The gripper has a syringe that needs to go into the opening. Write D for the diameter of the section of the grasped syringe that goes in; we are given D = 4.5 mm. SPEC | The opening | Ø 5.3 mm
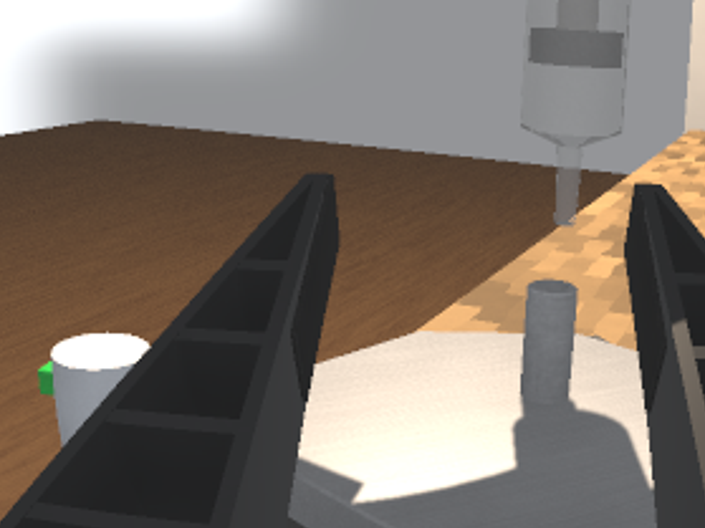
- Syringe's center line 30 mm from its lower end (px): (575, 56)
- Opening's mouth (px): (552, 286)
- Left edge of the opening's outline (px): (536, 285)
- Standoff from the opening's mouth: 7.4 mm
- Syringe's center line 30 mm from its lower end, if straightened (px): (575, 56)
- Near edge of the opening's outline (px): (552, 290)
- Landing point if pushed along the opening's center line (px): (562, 263)
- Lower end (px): (564, 223)
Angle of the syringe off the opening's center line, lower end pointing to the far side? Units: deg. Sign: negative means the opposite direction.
0
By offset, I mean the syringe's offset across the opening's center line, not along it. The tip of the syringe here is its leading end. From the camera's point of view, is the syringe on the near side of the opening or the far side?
The far side.
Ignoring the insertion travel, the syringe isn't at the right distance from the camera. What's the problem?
It's too far from the camera.
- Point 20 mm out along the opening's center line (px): (560, 167)
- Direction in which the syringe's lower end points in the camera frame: [-0.04, 0.98, 0.20]
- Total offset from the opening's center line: 14.6 mm
